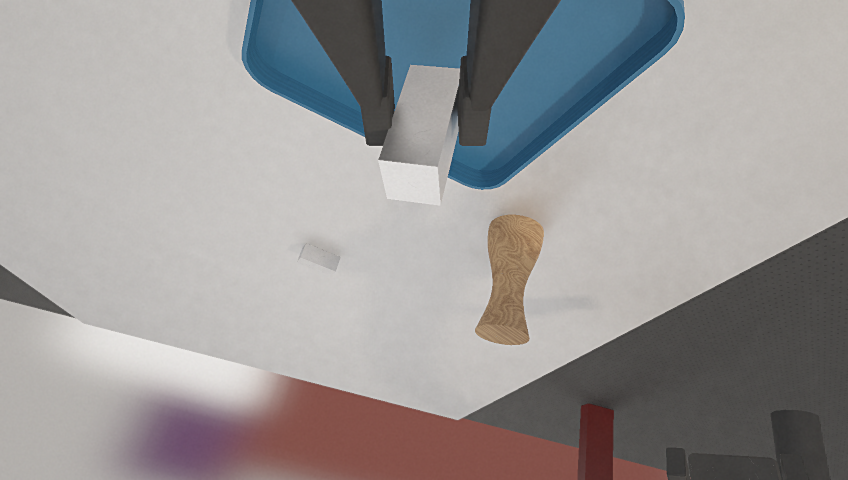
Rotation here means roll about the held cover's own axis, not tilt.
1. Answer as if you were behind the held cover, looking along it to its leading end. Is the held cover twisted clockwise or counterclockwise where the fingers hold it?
clockwise
